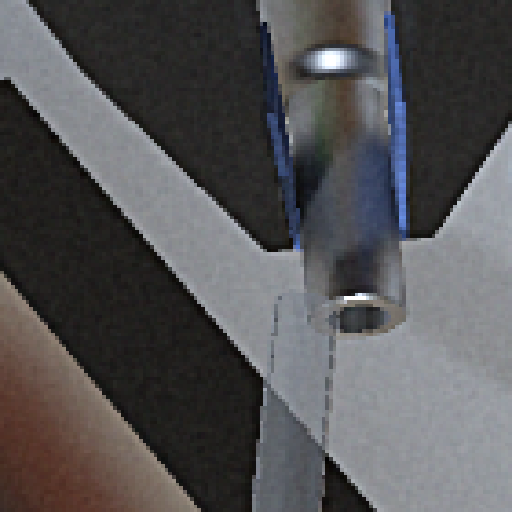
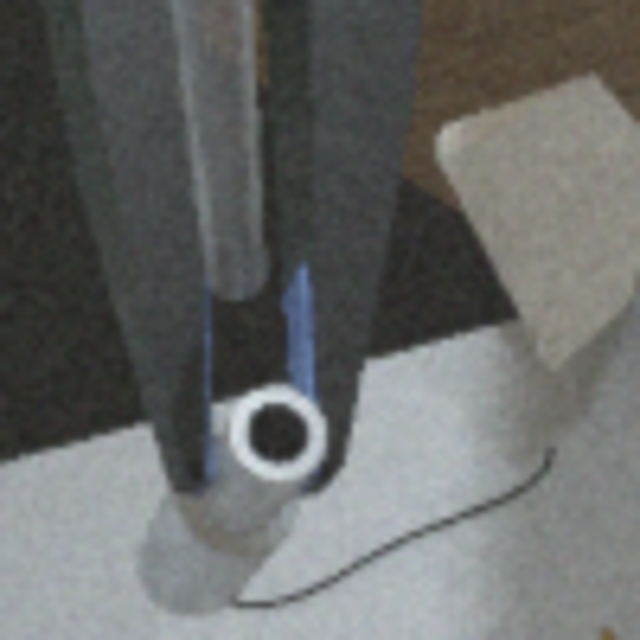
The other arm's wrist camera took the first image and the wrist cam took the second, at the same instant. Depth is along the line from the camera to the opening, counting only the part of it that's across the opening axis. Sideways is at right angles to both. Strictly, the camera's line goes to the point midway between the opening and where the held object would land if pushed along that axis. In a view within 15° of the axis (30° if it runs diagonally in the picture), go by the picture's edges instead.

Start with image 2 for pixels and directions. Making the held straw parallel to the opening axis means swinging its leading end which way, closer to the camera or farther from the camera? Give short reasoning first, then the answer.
Leading end at (235, 272)
50 mm back along its center line: (222, 120)
If it were straight, that would be at (305, 118)
The difference has a component of 39.9 px closer to the camera
At about 8.58 px/mm, that's 39.9 / 8.58 = 4.7 mm
Its tail end leans asin(4.7 / 50) = 5° that way, so its leading end points farther from the camera
So: Closer

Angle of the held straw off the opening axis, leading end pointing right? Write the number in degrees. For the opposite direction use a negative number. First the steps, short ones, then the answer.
Leading end at (235, 272)
50 mm back along its center line: (222, 120)
If it were straight, that would be at (305, 118)
The difference has a component of 72.2 px left
At about 9.5 px/mm, that's 72.2 / 9.5 = 7.6 mm
Its tail end leans asin(7.6 / 50) = 9° that way, so its leading end points right
So: 9

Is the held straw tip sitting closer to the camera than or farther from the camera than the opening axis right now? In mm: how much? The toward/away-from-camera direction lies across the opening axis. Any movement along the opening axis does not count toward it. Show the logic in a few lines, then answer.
Image 2: leading end at (235, 272), opening at (277, 433)
Image 1: leading end at (306, 305), opening at (358, 319)
Let g be the gap along the axis, d the offset away from image 2's camera, and s the offset to the right in image 2
s ≈ -14.7 mm
In image 2 it looks 14.4 mm out along the axis: 0.31 g + 0.95 d + 0.08 s = 14.4
In image 1 it looks -2.1 mm out along the axis: 0.92 g - 0.35 d + 0.19 s = -2.1
Solving: g = 6.2 mm, d = 14.4 mm
So: Farther, 14.4 mm
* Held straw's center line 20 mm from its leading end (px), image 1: (290, 473)
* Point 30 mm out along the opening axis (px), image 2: (320, 368)
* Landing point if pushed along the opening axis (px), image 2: (228, 288)
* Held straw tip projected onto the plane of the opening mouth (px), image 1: (301, 254)
